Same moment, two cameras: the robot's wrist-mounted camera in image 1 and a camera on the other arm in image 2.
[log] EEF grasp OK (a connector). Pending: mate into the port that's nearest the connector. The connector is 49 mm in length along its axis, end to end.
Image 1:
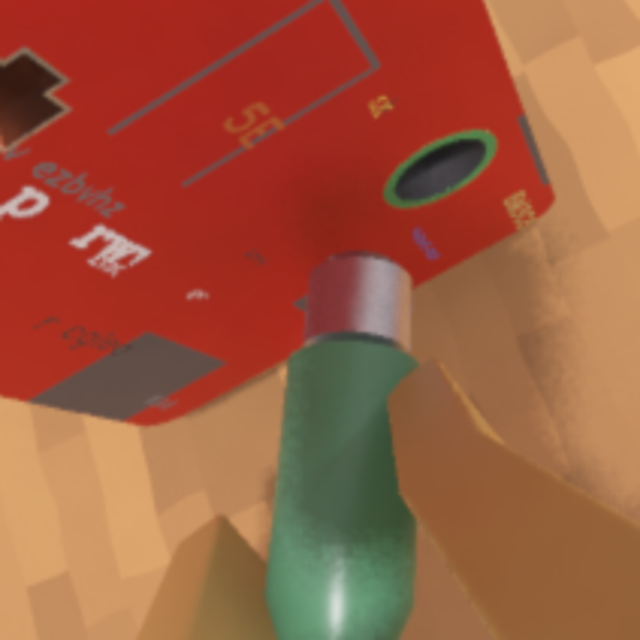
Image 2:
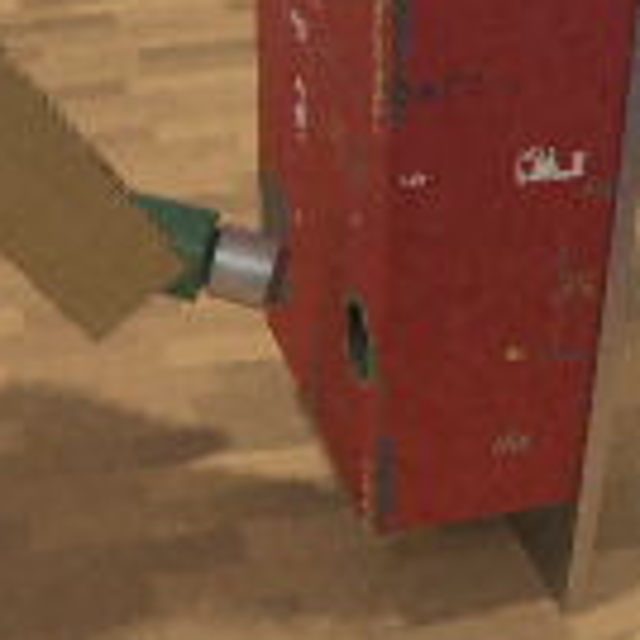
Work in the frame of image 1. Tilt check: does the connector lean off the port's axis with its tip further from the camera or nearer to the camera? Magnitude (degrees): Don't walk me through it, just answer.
11 degrees further
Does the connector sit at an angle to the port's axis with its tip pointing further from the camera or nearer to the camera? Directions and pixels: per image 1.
further
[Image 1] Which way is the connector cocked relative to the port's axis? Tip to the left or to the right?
right
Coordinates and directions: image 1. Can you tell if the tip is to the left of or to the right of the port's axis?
left
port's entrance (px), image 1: (440, 170)
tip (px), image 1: (361, 268)
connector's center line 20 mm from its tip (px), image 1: (351, 413)
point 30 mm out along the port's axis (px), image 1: (544, 362)
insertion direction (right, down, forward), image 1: [-0.40, -0.85, 0.35]
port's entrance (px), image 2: (357, 340)
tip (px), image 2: (283, 277)
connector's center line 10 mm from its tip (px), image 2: (228, 262)
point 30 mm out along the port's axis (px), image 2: (184, 367)
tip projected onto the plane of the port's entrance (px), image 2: (333, 270)
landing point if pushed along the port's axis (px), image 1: (334, 211)
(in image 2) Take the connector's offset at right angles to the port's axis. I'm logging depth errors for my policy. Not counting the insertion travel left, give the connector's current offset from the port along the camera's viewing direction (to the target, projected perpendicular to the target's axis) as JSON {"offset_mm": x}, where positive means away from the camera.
{"offset_mm": 9.3}
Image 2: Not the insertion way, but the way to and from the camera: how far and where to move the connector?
9.3 mm closer to the camera
